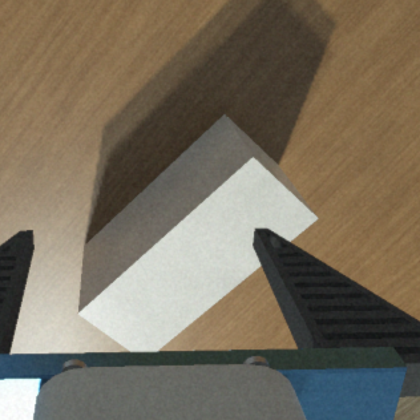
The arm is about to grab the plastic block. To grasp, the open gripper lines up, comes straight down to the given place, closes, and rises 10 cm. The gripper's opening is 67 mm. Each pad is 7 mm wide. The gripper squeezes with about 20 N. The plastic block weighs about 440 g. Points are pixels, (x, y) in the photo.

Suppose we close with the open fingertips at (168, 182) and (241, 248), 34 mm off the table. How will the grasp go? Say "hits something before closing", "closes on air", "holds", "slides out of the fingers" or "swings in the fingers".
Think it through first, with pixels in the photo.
Way in: clear.
The fingers overlap it by 33 mm from their tips.
Width at the pads: 53 mm
Once gripped, the pads press on it head-on.
Weight: about 440 g
Center of mass: (185, 234), 18 mm horizontally from the middle of where it's gripped
The pads can hold that.
Answer: holds
